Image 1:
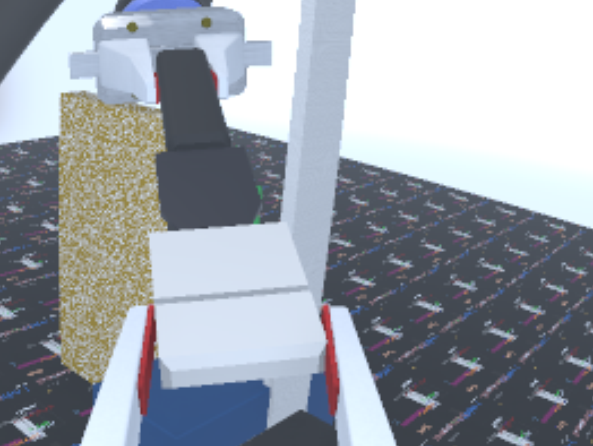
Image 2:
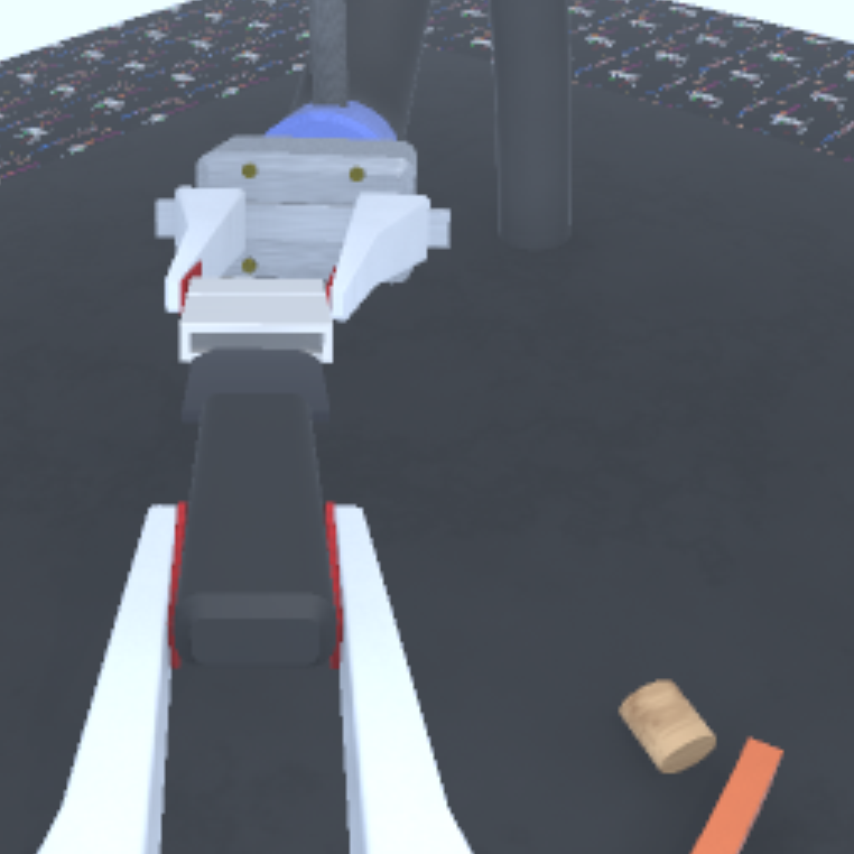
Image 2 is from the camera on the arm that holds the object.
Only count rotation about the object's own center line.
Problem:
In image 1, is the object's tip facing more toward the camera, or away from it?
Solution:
Toward
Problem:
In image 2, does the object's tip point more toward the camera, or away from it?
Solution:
Away
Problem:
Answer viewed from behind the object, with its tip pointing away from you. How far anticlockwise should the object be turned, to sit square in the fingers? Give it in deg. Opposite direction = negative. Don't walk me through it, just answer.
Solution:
0.0
